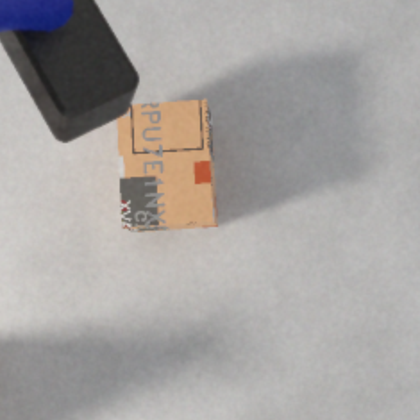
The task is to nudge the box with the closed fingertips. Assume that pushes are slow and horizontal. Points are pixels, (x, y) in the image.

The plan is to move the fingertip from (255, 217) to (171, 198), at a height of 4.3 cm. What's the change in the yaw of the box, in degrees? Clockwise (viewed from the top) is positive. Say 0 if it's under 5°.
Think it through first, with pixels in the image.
In the image, it goes mostly left.
The center of mass is at (168, 168). Projected to the push's height, it's at (165, 164).
The push's line passes below the center of mass.
Pushing left, below the center of mass, turns it clockwise.
Answer: 36
